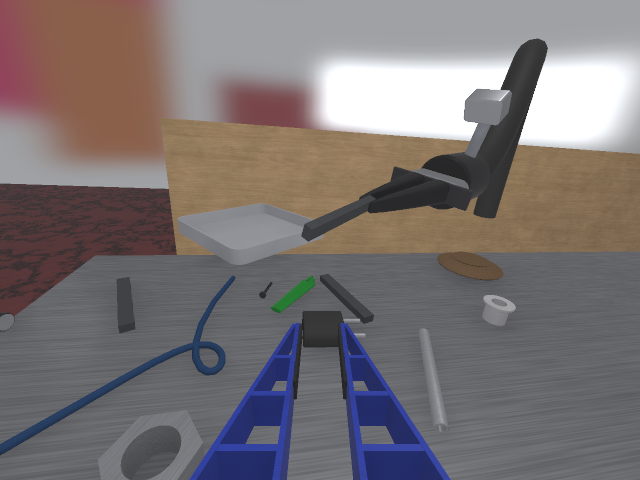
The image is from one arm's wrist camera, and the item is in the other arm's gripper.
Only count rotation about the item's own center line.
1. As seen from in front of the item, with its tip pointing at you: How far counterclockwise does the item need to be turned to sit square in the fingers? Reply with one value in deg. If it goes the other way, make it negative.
13
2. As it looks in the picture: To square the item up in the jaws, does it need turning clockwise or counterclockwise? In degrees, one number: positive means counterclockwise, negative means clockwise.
13
